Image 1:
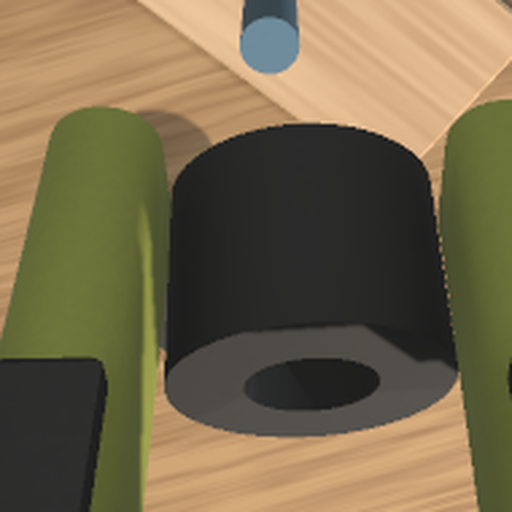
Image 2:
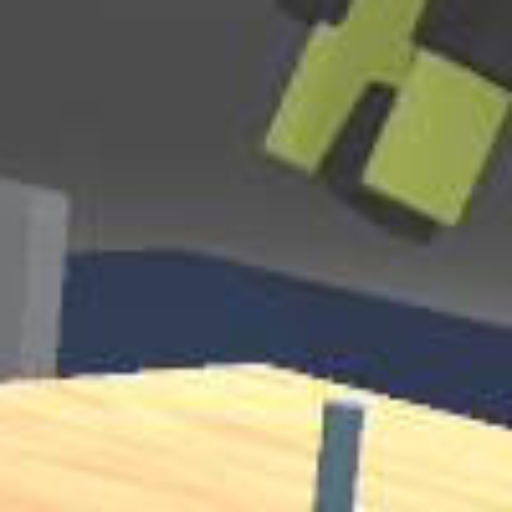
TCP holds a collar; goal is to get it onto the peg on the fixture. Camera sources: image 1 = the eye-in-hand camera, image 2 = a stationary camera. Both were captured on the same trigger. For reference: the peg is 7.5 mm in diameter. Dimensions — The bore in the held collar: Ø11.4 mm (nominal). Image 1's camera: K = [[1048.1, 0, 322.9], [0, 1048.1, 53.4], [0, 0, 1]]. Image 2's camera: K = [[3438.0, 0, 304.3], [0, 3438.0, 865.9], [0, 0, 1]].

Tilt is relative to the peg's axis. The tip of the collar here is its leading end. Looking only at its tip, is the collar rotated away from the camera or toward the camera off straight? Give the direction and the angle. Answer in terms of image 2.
Toward the camera, 19°
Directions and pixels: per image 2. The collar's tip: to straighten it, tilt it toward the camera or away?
Away, by 19°.
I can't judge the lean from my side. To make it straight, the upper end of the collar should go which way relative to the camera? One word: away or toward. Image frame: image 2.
toward
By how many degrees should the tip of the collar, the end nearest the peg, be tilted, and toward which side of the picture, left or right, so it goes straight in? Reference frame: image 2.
25° to the right
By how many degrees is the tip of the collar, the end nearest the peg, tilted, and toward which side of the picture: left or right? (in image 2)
25° to the left
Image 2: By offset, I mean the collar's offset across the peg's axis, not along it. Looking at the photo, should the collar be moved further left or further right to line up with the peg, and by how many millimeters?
Further left, 1 mm
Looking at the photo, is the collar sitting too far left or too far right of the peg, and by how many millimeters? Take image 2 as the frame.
Too far right, 1 mm
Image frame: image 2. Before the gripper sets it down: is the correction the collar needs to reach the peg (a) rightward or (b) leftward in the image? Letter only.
b
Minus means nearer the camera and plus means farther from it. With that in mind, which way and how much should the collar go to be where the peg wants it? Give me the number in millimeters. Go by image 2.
-4 mm
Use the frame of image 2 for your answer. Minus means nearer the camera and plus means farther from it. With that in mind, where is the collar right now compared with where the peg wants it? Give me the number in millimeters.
+4 mm
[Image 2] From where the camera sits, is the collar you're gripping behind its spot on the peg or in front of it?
Behind
